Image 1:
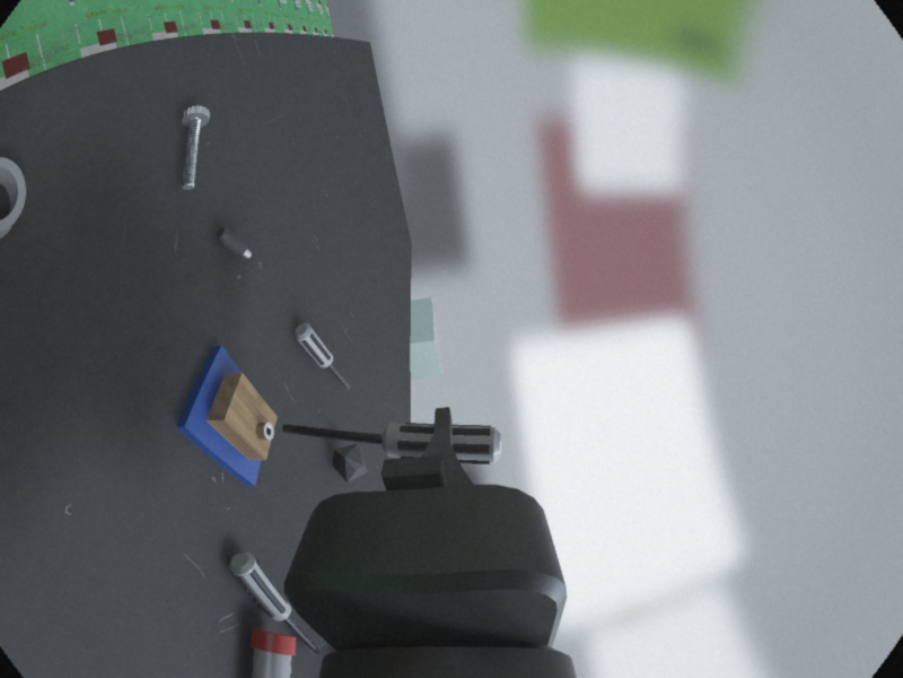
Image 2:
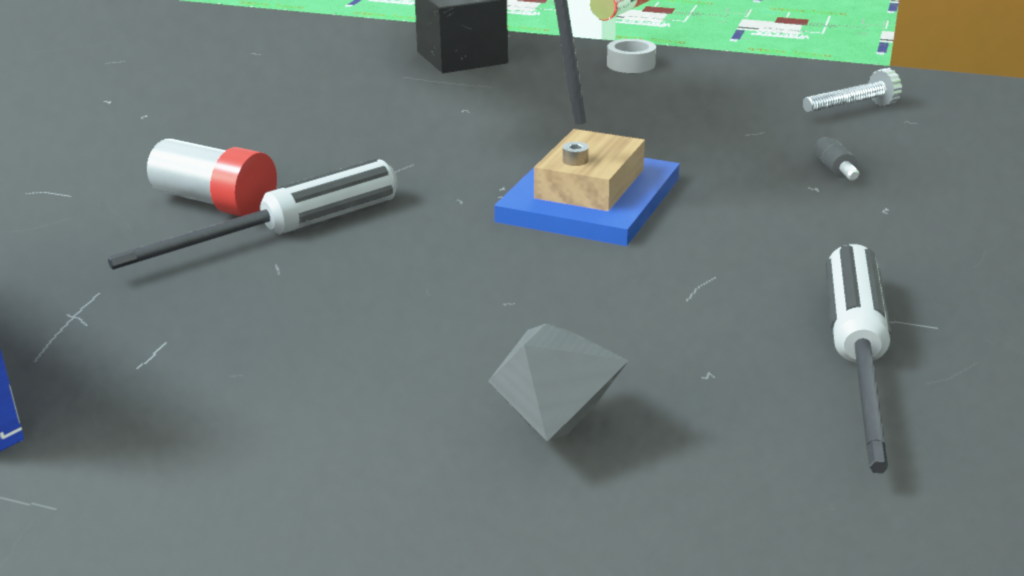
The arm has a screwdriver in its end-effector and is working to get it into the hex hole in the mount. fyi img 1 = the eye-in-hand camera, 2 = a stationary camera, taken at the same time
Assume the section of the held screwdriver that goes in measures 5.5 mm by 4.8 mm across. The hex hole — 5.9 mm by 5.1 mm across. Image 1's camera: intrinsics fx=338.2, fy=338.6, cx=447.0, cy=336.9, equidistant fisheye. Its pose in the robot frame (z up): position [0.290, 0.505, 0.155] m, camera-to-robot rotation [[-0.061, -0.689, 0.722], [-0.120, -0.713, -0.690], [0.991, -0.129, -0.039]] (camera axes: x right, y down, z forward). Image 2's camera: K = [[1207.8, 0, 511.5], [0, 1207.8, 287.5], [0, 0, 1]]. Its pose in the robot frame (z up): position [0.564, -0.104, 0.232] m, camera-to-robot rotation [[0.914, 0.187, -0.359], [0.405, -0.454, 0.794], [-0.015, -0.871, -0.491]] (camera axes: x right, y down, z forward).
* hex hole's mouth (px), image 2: (575, 146)
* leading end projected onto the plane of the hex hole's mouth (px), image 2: (580, 147)
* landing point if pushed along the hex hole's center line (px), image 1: (269, 428)
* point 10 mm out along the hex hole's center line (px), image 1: (281, 430)

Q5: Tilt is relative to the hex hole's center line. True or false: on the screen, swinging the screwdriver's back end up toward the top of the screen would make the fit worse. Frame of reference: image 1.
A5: False
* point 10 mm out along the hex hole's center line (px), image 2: (575, 124)
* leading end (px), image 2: (580, 123)
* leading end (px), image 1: (284, 427)
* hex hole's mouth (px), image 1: (269, 431)

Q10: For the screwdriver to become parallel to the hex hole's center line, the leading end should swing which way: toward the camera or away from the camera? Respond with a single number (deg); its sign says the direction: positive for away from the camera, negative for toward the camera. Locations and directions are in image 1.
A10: -6

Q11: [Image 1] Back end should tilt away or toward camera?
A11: away
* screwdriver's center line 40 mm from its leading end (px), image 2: (565, 31)

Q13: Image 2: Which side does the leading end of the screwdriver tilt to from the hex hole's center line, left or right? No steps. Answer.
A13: right

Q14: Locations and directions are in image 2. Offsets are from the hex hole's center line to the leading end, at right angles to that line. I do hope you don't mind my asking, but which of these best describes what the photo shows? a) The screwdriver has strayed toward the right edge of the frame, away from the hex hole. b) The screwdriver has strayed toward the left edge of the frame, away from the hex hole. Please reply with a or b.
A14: a
